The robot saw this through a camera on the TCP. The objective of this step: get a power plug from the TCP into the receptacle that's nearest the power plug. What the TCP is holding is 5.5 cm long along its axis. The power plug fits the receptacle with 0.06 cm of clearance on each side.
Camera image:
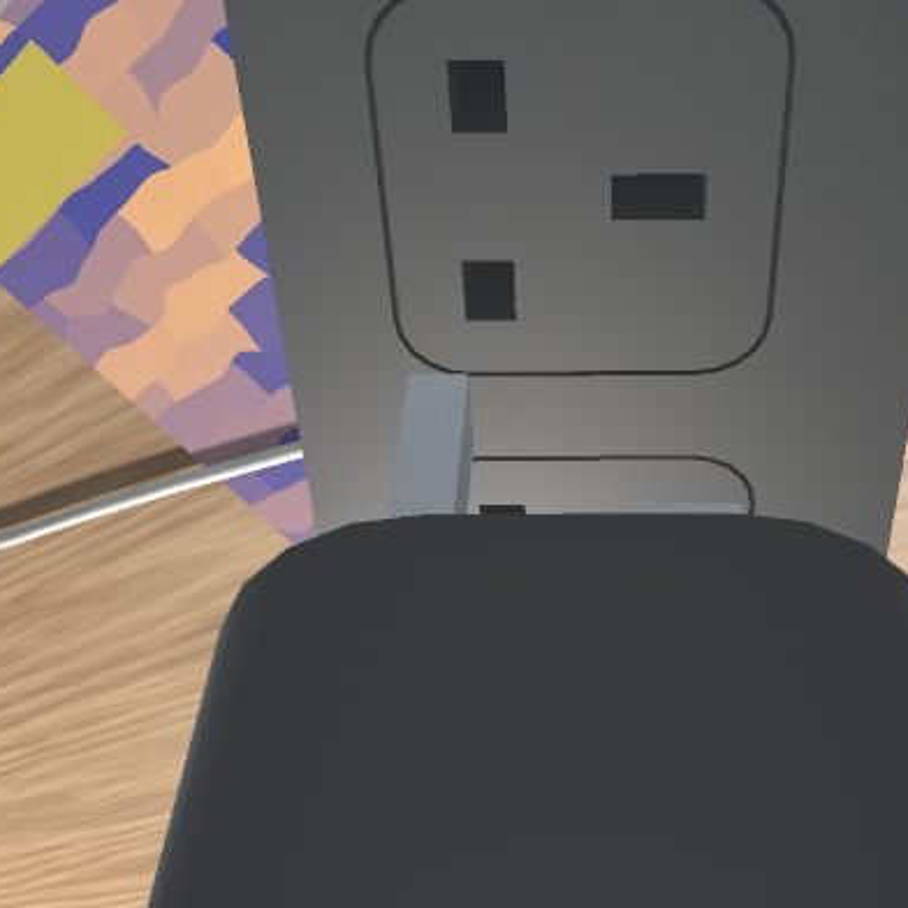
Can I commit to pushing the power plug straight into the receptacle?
Yes. It's lined up and straight, so push it straight in.
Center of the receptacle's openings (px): [581, 198]
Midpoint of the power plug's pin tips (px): [582, 519]
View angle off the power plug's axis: 45°
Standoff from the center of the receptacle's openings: 43.5 mm
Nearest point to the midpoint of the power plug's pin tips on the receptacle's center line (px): [582, 515]
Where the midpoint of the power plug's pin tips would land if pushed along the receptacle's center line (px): [581, 201]
